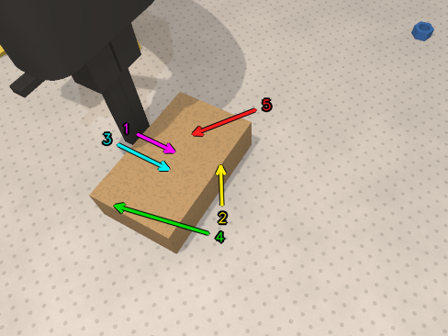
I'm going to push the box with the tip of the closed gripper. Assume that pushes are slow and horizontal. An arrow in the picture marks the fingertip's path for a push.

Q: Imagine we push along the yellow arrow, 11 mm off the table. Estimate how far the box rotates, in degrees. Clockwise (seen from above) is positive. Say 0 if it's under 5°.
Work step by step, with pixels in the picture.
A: The push goes from [222, 204] to [220, 166].
In the picture, it goes mostly up.
The center of mass is at [178, 167].
The push's line passes right of the center of mass.
Pushing up, right of the center of mass, turns it counterclockwise.
Answer: -12
